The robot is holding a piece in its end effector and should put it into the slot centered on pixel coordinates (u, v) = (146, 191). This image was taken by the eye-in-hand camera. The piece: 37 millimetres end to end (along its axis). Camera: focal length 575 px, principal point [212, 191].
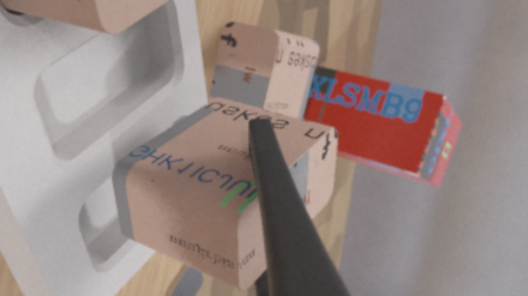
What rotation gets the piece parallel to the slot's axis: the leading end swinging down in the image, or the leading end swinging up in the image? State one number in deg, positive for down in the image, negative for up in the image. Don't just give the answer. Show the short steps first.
Leading end at [175, 163]
20 mm back along its center line: [234, 184]
If it were straight, that would be at [235, 185]
The difference has a component of 0.8 px up in the image
At about 3.79 px/mm, that's 0.8 / 3.79 = 0.2 mm
Its tail end leans asin(0.2 / 20) = 1° that way, so its leading end points down in the image
So: -1
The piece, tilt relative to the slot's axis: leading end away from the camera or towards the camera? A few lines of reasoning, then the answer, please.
If it were straight, the piece would be seen about 57° from end-on
It's seen about 55° from end-on
Its tail end leans 57 - 55 = 2° towards the camera, so its leading end points away from the camera
So: away
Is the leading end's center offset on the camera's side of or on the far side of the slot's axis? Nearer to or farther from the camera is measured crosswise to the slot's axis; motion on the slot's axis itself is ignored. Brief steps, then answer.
Leading end at [175, 163], slot at [146, 191]
Gap along the axis ≈ 13.5 mm
Pushed straight in, it lands at [139, 150]
Its miss has a component of 21.9 px towards the camera
Scale that way ≈ 1.96 px/mm
Offset = 21.9 / 1.96 = 11.2 mm
So: camera's side
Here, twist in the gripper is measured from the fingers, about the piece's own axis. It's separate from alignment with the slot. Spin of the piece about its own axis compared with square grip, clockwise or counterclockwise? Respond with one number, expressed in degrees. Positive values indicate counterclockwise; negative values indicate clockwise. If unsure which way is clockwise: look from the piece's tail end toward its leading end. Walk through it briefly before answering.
Across its leading end, its midline runs from [171, 125] to [179, 199]
Square in the fingers, that would run from [171, 125] to [179, 199]
So it's rolled about 0°
So: 0
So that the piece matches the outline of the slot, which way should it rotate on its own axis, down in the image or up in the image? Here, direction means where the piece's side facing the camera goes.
down
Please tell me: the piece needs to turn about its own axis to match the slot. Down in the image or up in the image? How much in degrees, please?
8° down
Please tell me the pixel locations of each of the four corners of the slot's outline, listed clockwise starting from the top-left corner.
[79, 211], [188, 115], [198, 176], [101, 273]
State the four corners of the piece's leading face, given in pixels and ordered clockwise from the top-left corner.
[108, 165], [223, 92], [226, 162], [122, 243]
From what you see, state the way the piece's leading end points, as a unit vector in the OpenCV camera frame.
[-0.81, -0.30, 0.51]
